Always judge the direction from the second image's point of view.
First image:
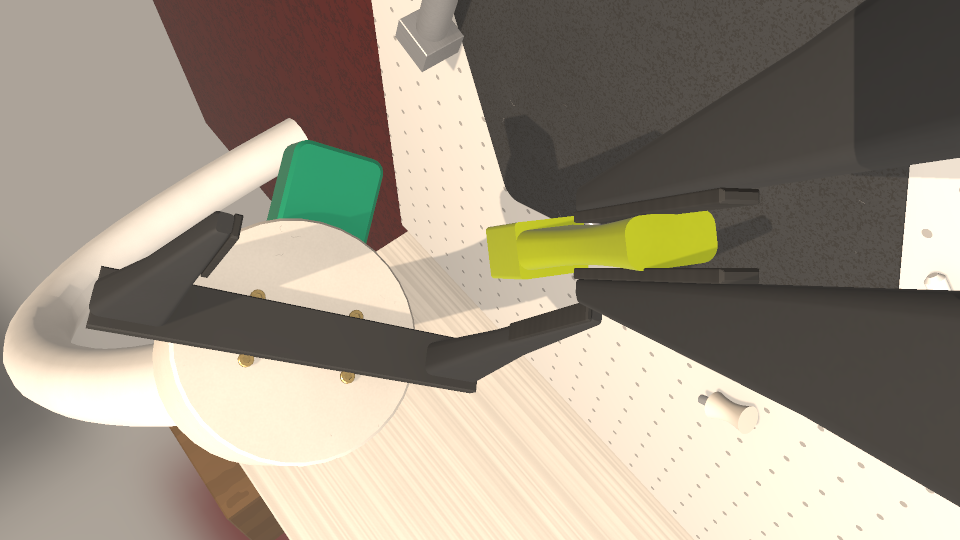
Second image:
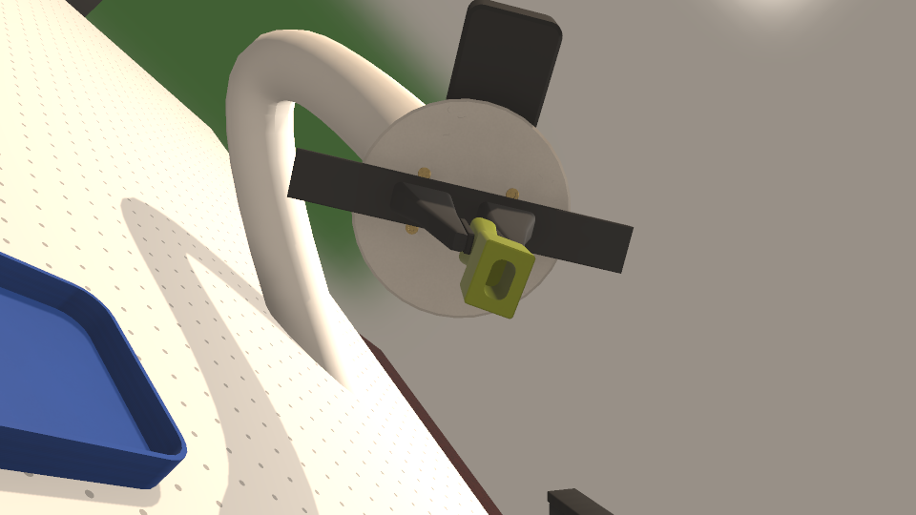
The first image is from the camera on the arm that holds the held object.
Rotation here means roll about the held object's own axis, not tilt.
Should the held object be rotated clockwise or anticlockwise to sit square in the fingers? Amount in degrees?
7.1° anticlockwise
